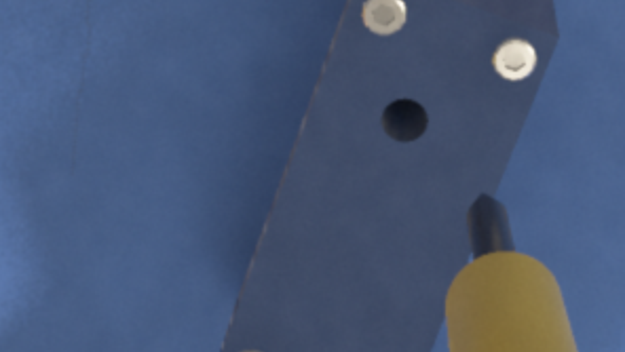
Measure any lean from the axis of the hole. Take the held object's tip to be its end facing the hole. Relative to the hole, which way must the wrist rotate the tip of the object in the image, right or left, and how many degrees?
Right, 3.4 degrees
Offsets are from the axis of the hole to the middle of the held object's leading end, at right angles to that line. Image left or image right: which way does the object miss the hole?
Image right
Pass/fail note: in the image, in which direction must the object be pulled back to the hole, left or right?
Left
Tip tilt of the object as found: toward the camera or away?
As found, the tip is tilted 3.8° away from the camera.
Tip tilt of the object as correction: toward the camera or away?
As correction, the tip should be tilted 3.8° toward the camera.
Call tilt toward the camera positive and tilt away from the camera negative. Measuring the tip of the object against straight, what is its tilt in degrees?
-3.8°
